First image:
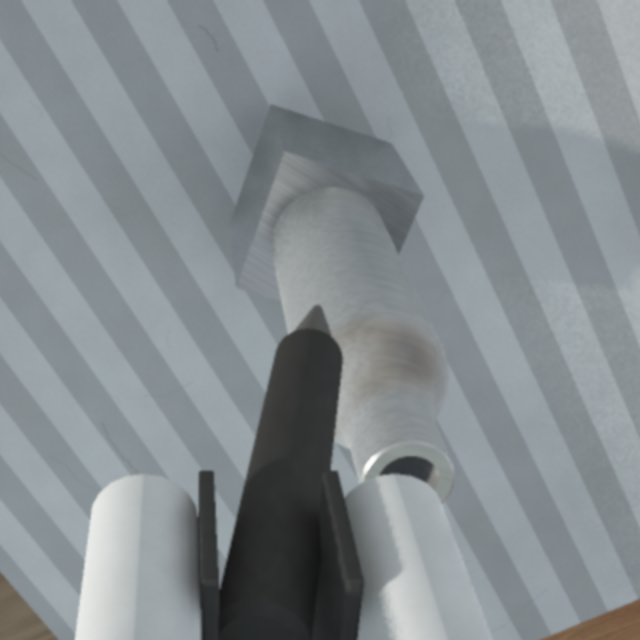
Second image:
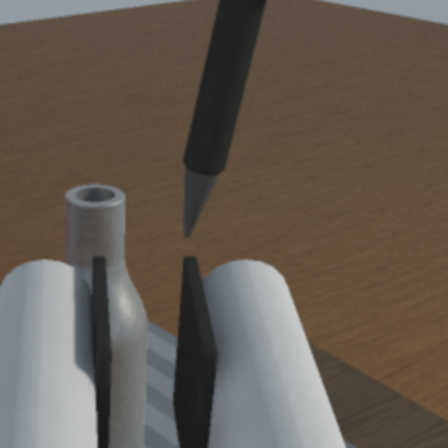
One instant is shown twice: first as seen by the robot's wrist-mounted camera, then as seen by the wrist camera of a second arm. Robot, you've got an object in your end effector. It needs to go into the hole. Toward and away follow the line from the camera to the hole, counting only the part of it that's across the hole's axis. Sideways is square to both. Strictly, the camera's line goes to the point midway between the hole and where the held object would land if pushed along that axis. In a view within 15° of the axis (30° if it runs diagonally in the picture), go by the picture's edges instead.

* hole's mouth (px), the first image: (407, 482)
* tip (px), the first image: (317, 309)
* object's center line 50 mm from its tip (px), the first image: (286, 484)
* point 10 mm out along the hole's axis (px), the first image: (418, 515)
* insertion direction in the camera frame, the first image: [0.00, -0.53, 0.85]
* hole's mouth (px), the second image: (94, 194)
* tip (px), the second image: (186, 236)
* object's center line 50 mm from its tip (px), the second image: (238, 18)
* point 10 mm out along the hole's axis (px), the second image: (95, 158)
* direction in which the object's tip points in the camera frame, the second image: [-0.17, 0.90, 0.40]
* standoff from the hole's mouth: 1.5 mm
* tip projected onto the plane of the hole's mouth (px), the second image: (186, 242)
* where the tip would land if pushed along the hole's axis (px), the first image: (316, 305)
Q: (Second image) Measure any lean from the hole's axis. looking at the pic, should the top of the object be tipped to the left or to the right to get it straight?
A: left
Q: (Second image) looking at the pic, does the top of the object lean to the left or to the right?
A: right
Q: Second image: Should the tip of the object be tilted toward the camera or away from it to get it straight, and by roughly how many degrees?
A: Away from the camera, 2°
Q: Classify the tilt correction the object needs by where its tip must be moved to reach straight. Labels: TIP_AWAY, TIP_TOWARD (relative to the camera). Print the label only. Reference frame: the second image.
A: TIP_AWAY
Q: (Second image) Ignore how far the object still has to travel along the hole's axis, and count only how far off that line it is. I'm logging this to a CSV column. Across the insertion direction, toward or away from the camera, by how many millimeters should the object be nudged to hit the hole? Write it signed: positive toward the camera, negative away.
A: -29.3
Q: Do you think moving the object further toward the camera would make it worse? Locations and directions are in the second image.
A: Yes
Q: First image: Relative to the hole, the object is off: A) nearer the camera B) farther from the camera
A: A
